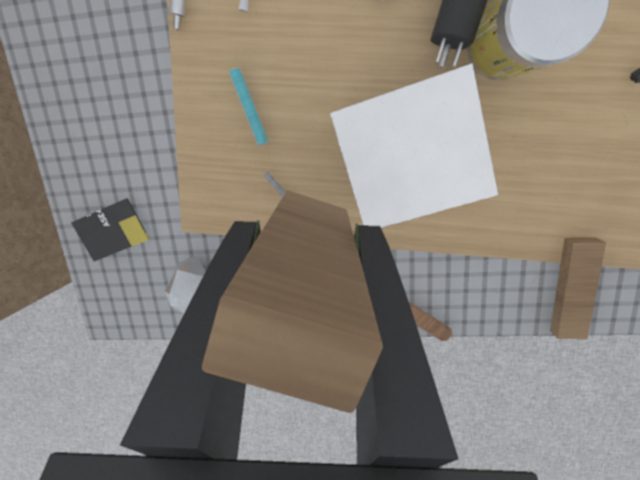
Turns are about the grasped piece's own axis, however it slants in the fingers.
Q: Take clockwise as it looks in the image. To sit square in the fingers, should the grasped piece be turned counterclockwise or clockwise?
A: counterclockwise

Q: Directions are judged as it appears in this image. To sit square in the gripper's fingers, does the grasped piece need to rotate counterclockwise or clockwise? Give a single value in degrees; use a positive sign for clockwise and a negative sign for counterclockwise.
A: -17

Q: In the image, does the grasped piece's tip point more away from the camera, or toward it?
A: away

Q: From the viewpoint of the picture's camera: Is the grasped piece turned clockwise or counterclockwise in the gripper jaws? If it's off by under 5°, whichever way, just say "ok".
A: clockwise

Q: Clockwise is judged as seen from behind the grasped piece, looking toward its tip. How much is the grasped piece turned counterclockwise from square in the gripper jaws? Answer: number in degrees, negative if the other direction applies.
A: -17
